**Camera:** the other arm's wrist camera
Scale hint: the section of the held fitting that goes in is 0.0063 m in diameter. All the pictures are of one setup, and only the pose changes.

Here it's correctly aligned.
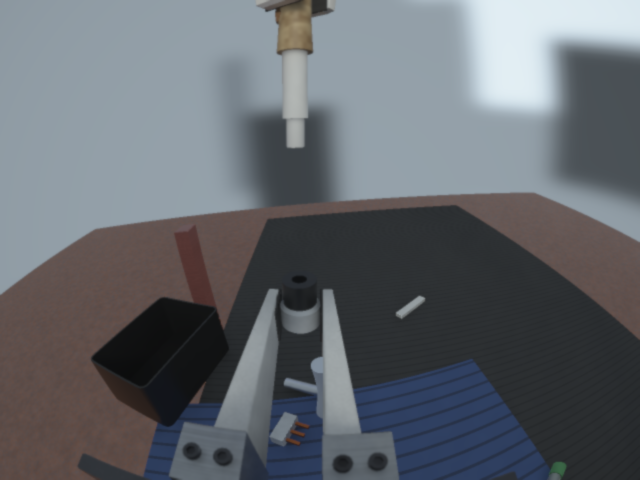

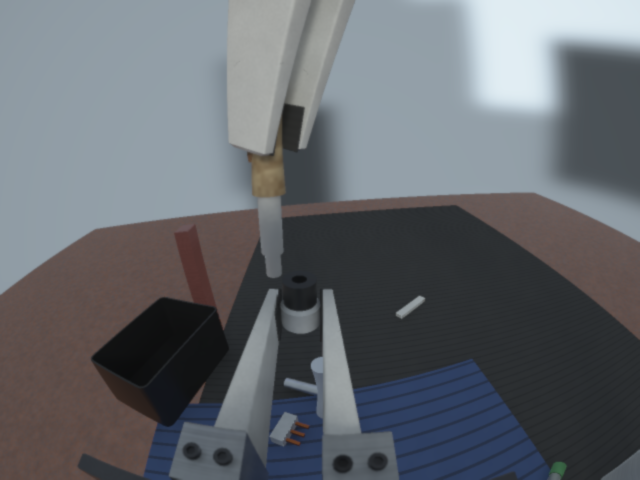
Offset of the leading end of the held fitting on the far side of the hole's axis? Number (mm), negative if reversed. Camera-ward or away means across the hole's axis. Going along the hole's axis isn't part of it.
2
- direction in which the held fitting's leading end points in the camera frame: [0.00, 0.92, 0.39]

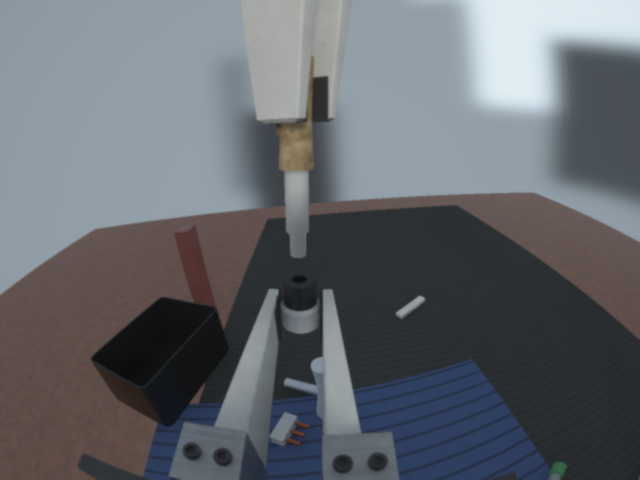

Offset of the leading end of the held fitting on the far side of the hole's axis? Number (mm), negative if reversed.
0
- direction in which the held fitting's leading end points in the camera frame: [-0.01, 0.92, 0.39]

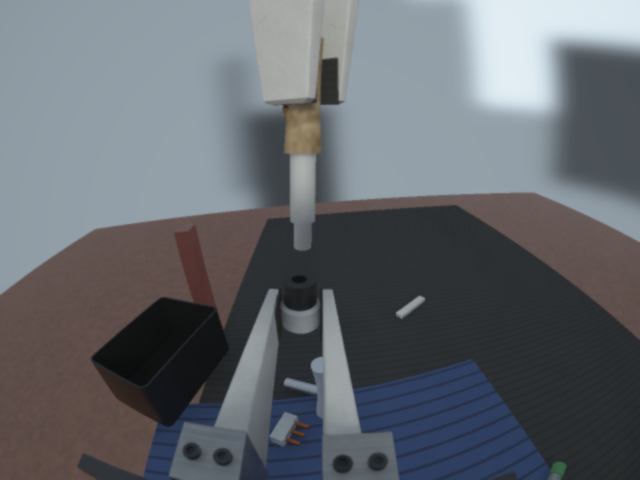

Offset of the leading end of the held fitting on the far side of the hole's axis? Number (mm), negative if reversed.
-7
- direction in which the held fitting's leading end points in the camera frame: [-0.02, 0.94, 0.35]

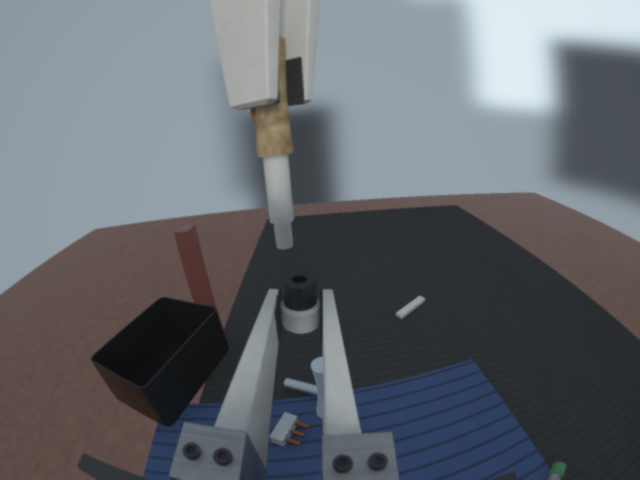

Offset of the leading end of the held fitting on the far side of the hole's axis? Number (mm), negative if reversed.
-4
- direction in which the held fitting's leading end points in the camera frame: [0.06, 0.92, 0.39]
